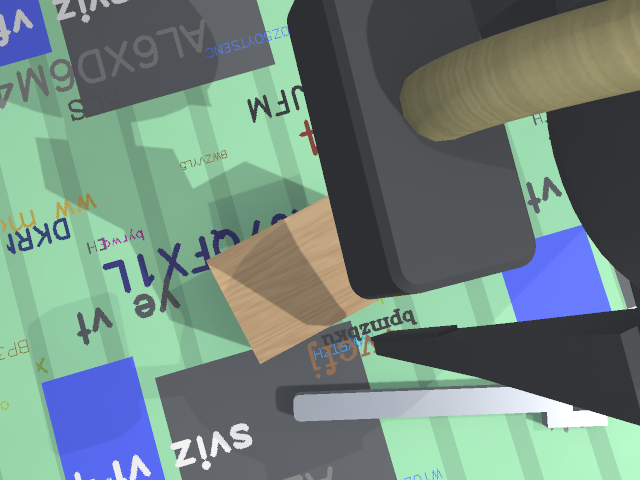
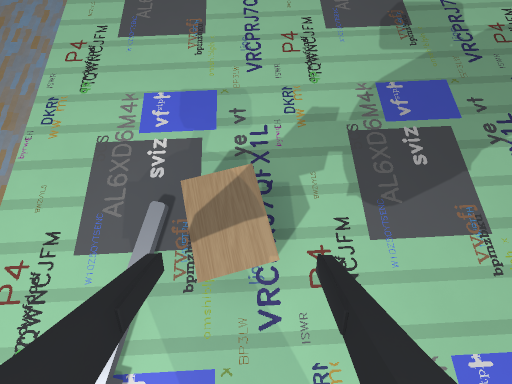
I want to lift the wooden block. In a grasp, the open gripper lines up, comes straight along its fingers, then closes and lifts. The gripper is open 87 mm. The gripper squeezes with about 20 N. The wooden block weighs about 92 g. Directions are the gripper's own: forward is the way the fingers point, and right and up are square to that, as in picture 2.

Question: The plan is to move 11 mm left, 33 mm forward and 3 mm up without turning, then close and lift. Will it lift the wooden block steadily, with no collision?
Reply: Yes.

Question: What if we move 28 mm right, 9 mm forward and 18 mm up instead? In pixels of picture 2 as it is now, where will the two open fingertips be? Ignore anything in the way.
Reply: (213, 226) and (363, 227)

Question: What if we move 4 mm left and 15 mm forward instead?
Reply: (166, 247) and (303, 248)

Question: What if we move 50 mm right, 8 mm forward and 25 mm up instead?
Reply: (251, 216) and (405, 217)

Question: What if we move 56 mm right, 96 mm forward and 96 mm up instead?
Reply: (260, 98) and (362, 98)

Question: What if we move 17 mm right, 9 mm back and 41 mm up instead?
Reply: (180, 198) and (365, 199)

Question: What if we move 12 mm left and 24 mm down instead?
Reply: (148, 295) and (292, 296)

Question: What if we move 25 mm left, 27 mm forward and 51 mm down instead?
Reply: (154, 296) and (268, 296)

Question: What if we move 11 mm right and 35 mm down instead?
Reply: (189, 309) and (329, 311)
